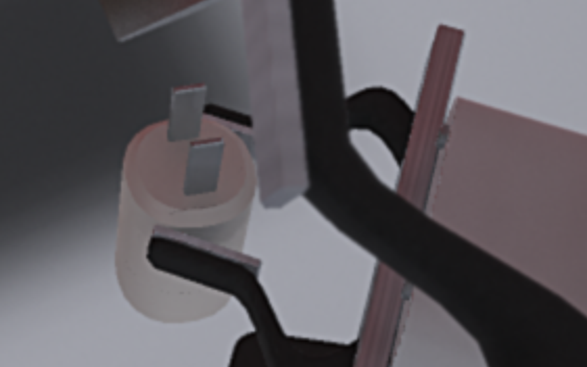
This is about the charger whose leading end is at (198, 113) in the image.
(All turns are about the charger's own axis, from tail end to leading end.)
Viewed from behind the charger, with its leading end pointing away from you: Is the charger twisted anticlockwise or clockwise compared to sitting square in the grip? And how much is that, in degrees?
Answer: 32 degrees clockwise
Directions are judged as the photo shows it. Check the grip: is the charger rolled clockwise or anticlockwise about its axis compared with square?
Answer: anticlockwise
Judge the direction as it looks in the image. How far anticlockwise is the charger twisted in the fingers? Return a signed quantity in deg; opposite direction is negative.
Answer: 32
